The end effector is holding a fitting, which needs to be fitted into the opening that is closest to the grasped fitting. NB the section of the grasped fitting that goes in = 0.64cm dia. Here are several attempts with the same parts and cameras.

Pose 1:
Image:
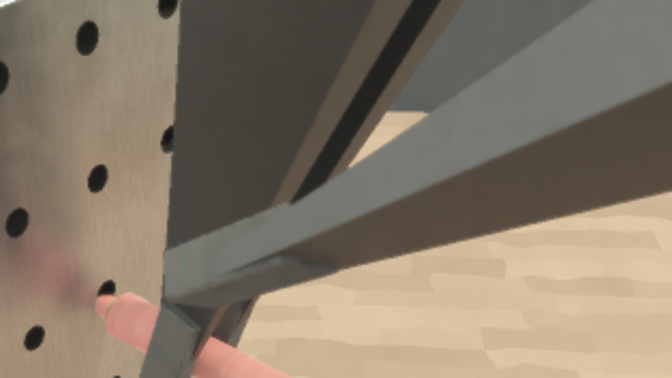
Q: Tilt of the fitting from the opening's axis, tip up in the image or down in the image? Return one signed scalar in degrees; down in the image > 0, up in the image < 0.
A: 1.1

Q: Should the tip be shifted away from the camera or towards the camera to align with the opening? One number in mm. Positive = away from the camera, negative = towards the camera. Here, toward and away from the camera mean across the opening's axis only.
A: 1

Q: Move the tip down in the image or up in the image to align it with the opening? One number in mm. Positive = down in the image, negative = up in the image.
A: -3

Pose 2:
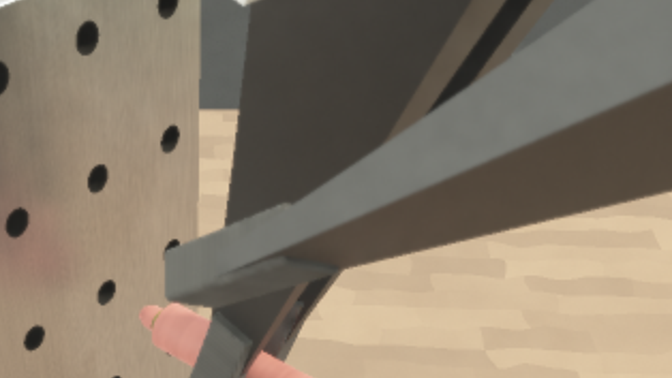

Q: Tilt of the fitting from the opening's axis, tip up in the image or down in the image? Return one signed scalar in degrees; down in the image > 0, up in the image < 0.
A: 0.0

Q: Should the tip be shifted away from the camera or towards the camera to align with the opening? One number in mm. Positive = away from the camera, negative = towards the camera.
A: 0

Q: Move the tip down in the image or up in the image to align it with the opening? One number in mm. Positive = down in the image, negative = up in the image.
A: 0
